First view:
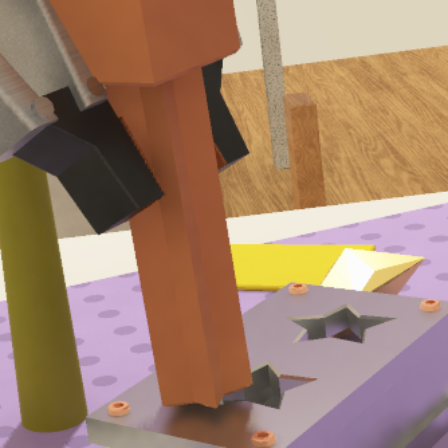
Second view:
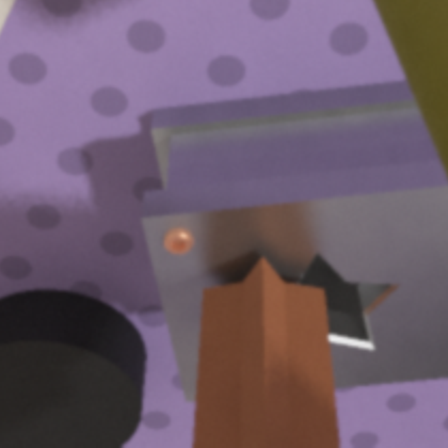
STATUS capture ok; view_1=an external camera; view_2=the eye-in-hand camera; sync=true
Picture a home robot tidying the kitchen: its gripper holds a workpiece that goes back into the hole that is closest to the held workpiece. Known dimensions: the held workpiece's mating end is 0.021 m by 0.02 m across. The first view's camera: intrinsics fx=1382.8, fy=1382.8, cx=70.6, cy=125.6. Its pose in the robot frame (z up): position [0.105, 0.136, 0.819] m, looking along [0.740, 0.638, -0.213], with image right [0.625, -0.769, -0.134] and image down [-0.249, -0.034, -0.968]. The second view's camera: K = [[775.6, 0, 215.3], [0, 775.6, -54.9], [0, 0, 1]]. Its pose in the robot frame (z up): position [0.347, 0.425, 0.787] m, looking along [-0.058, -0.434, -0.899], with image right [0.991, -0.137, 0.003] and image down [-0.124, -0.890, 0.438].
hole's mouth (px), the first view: (254, 385)
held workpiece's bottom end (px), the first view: (204, 392)
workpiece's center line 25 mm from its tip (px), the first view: (186, 289)
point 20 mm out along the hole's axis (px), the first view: (244, 303)
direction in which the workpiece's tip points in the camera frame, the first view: [0.18, 0.96, 0.23]
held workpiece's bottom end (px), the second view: (263, 298)
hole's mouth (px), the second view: (323, 310)
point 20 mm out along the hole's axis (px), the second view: (340, 418)
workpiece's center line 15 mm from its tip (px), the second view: (264, 377)
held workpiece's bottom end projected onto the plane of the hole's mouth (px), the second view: (262, 291)
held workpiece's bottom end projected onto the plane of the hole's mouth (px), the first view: (205, 399)
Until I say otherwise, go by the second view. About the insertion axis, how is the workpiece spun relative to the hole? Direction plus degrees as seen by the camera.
CW 6°
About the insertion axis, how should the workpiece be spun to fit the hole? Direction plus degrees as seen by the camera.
CCW 6°
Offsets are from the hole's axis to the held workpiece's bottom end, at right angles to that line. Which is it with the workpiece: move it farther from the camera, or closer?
Move it farther from the camera, 6 mm.
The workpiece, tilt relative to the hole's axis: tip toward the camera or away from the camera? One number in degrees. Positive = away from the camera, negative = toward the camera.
1
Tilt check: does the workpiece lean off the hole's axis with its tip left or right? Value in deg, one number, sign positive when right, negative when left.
2
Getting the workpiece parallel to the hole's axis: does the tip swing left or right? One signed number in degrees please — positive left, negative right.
2
